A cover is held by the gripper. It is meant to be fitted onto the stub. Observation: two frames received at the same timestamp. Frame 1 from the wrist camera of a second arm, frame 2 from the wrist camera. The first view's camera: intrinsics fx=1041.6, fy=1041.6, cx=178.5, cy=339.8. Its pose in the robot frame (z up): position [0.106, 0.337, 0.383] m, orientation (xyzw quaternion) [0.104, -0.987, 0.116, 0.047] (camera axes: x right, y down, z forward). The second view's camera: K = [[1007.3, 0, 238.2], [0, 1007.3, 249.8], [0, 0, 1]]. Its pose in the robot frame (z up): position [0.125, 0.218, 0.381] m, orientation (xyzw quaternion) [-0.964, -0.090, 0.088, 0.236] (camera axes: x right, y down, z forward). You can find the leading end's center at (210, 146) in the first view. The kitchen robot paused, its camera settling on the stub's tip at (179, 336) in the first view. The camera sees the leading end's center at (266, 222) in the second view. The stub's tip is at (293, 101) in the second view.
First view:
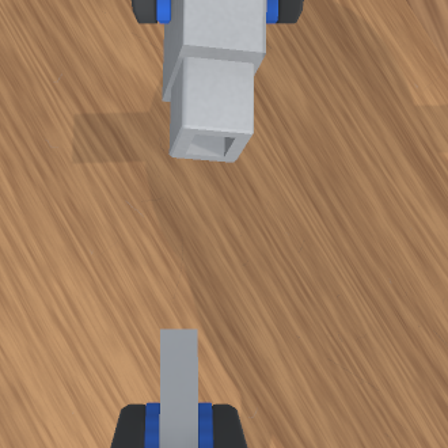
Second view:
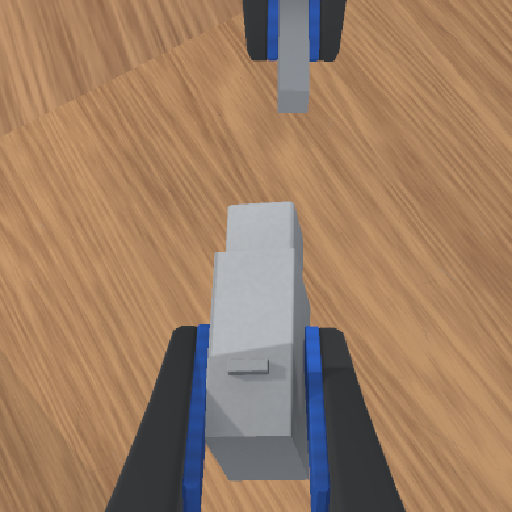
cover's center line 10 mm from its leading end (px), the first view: (211, 71)
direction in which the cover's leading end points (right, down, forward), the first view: [-0.02, 0.98, -0.19]
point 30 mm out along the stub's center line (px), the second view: (293, 285)
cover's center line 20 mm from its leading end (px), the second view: (261, 357)
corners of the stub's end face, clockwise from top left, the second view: (278, 90), (309, 90), (307, 113), (277, 112)
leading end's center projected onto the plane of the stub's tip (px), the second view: (267, 80)
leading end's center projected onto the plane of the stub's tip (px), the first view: (211, 323)
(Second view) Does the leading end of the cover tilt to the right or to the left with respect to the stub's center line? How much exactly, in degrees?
1° right
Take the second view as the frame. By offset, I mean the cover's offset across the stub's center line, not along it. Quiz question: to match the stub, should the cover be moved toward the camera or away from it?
Away from it
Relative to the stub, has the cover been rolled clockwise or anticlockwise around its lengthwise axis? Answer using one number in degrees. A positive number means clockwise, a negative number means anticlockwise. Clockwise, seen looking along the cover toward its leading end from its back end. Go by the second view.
-10
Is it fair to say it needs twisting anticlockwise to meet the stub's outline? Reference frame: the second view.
No
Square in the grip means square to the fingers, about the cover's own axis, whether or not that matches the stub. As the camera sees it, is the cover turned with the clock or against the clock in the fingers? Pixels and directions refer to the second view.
against
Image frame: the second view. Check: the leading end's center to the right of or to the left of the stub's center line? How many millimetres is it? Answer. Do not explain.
3.8 mm left
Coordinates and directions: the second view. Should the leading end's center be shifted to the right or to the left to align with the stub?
right
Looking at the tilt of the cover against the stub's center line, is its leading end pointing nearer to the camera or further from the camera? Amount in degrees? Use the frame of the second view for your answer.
5° further
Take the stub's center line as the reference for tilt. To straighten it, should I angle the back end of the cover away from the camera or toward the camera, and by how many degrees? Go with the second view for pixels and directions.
Away from the camera, 5 degrees
